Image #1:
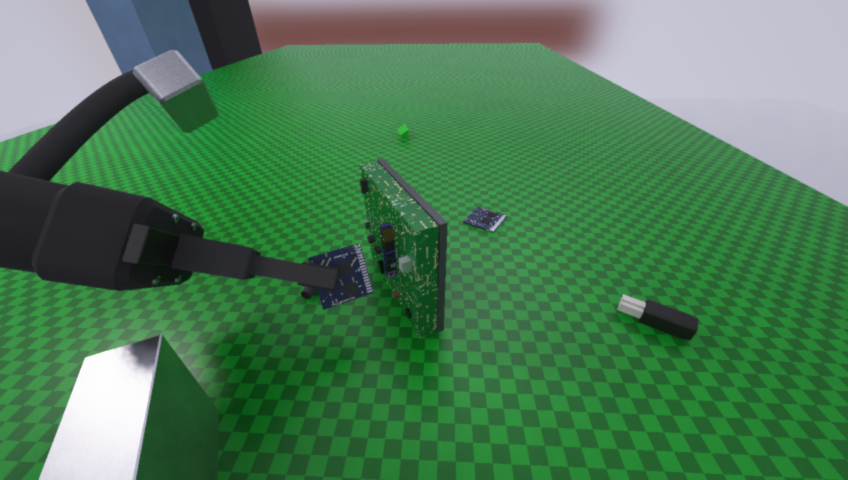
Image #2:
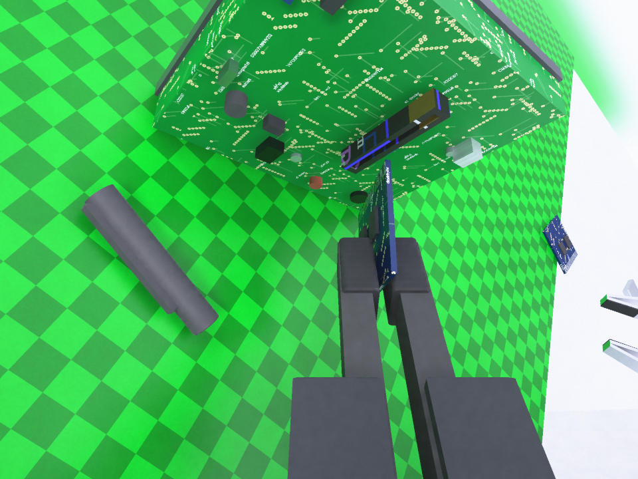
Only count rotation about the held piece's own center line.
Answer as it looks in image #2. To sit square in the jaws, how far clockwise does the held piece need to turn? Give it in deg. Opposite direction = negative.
-7.9
